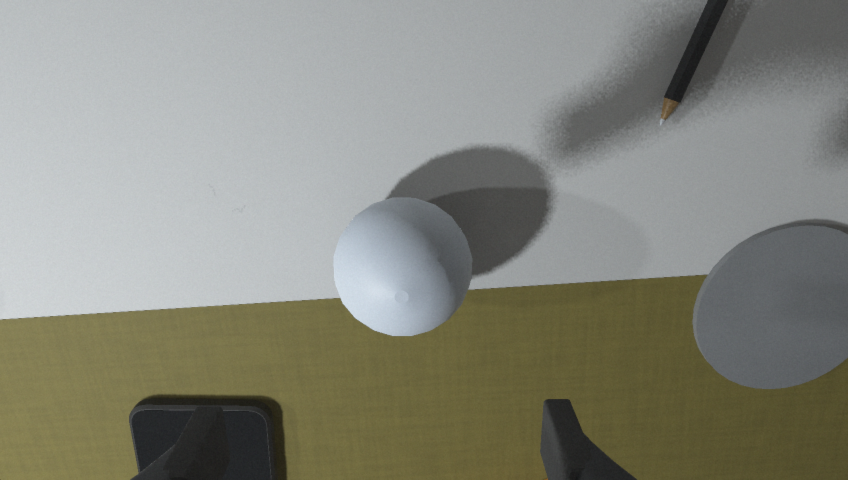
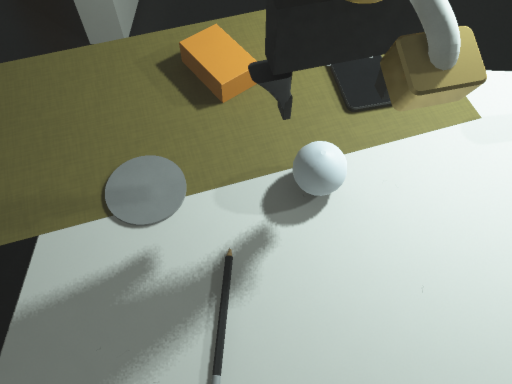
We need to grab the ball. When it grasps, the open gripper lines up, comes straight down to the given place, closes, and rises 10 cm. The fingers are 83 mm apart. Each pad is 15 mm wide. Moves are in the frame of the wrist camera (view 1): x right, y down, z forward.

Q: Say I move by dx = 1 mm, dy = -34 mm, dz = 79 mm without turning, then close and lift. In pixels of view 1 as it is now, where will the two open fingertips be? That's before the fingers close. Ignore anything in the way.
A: (296, 281) and (503, 277)

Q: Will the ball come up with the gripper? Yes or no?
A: Yes

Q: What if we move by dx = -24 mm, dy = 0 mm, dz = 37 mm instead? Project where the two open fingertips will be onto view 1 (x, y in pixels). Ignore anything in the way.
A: (191, 395) and (444, 390)

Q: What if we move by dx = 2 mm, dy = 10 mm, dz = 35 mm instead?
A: (271, 428) and (527, 423)

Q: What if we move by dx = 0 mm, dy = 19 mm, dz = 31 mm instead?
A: (260, 462) and (521, 456)
